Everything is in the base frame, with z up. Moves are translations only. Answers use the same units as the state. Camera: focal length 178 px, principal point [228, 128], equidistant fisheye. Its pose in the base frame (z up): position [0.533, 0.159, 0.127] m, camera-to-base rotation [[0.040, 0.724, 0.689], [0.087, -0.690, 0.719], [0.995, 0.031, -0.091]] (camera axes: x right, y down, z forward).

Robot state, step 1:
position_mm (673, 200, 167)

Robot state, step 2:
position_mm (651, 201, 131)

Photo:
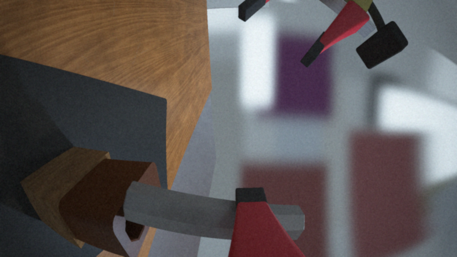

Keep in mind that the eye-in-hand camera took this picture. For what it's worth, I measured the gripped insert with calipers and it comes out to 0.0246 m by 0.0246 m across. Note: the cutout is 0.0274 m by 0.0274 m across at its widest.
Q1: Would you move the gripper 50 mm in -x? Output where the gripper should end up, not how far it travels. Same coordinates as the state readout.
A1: (601, 201, 131)
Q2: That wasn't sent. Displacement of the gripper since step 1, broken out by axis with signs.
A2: (-22, 1, -36)
